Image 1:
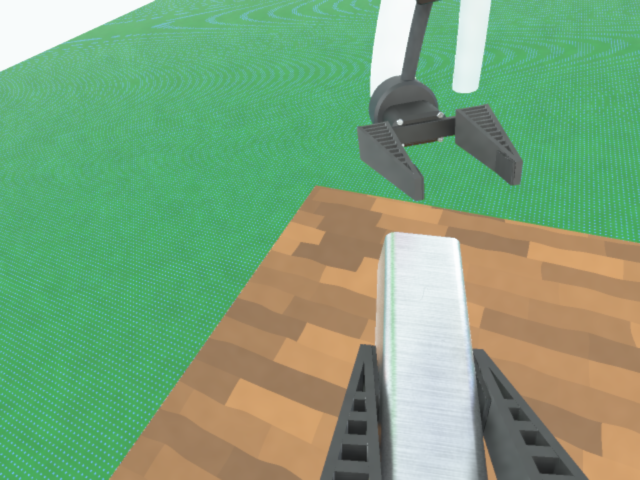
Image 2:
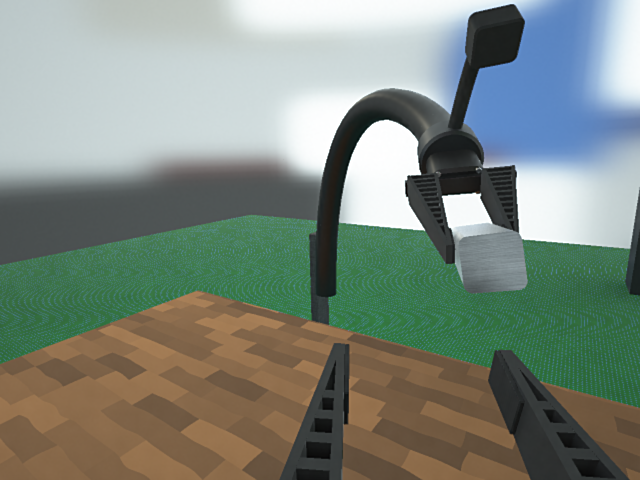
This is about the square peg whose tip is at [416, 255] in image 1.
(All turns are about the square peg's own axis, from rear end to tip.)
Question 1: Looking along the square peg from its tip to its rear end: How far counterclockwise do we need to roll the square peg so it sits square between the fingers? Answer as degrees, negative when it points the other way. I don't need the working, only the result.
-4

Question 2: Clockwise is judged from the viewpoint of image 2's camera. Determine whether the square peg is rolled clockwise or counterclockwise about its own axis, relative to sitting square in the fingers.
Counterclockwise

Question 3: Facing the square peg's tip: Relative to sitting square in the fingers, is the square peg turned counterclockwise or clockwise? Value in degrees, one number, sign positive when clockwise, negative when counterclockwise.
-4

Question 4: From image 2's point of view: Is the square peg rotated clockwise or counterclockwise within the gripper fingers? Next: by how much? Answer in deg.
Counterclockwise, 4°

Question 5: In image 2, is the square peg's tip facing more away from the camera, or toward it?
Toward

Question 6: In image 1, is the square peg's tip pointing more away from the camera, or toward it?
Away
